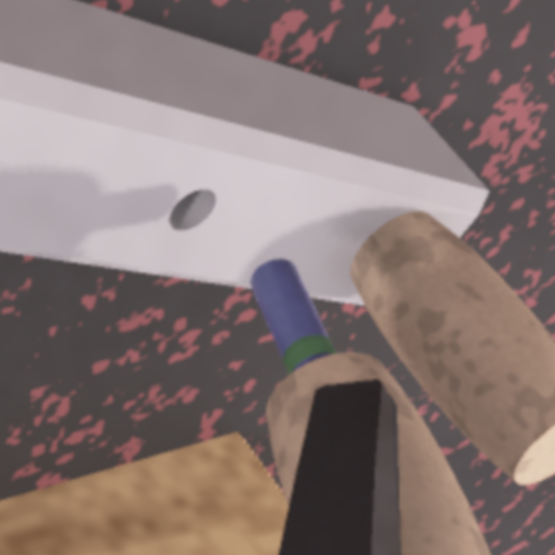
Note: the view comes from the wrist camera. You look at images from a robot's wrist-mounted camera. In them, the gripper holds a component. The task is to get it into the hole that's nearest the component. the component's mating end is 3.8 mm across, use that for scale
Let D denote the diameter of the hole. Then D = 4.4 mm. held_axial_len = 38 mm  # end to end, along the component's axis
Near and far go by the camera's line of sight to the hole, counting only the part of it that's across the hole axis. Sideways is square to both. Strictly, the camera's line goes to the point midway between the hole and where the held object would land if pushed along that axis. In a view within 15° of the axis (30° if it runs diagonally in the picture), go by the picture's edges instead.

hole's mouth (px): [192, 210]
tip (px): [272, 275]
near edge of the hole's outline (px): [182, 197]
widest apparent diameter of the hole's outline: 55 px
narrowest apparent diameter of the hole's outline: 31 px
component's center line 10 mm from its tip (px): [315, 371]
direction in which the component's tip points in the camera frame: [-0.31, -0.77, 0.56]
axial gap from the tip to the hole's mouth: 9.3 mm
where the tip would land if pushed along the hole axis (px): [211, 196]

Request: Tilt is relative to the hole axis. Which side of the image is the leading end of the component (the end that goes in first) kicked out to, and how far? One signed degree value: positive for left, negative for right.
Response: -11°

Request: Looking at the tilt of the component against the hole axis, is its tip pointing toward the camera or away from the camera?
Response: away
